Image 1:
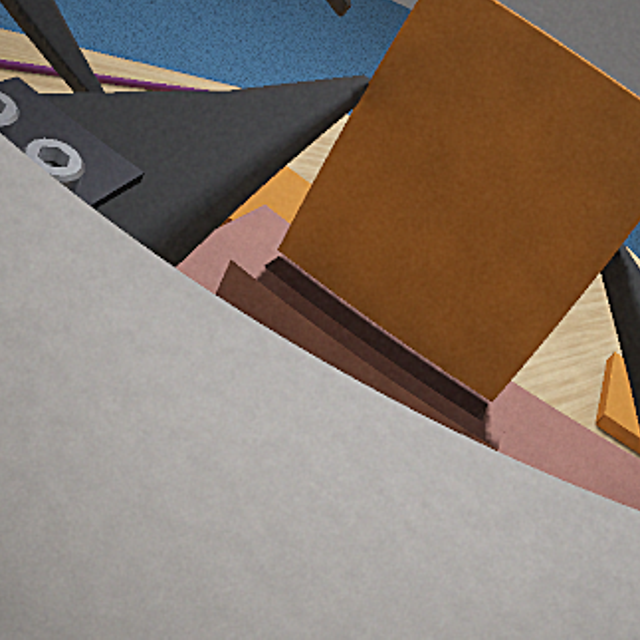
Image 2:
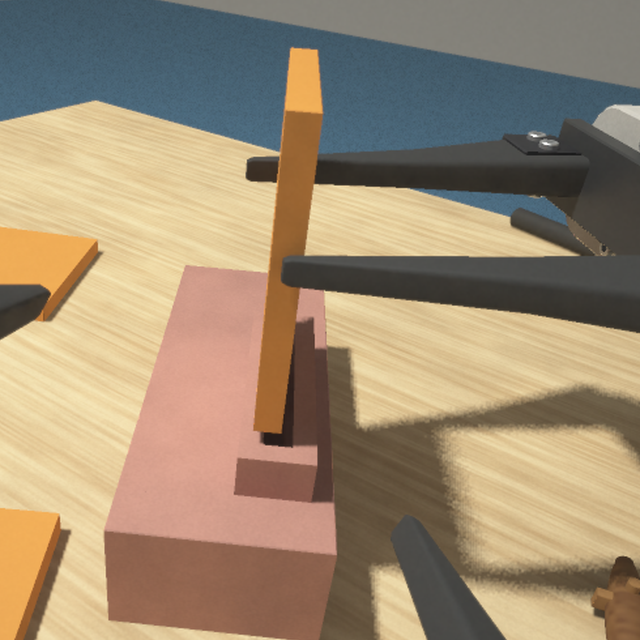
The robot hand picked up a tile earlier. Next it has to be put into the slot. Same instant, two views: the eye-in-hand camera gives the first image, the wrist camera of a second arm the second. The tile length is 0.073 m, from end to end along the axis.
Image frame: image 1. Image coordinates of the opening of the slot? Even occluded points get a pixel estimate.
[375, 338]
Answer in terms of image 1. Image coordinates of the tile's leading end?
[386, 322]
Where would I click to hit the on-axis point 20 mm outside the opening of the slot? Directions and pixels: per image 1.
[418, 275]
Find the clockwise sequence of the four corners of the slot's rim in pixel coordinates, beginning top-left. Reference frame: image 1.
[263, 265], [278, 255], [488, 403], [481, 421]
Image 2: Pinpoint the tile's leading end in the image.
[271, 365]
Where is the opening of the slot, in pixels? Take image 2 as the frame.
[281, 377]
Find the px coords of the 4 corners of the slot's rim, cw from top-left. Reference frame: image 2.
[271, 322], [295, 324], [293, 447], [262, 444]
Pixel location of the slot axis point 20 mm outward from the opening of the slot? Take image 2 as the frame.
[289, 312]
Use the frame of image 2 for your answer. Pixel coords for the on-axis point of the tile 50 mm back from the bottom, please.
[292, 181]
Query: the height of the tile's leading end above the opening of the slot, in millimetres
3.6 mm
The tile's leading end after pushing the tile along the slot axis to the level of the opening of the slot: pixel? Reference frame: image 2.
[270, 376]
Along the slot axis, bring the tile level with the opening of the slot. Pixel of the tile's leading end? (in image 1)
[379, 332]
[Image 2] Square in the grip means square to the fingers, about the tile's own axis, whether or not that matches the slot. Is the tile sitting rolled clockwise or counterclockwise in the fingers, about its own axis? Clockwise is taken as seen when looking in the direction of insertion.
Clockwise
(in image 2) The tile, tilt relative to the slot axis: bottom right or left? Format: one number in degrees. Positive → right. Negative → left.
0
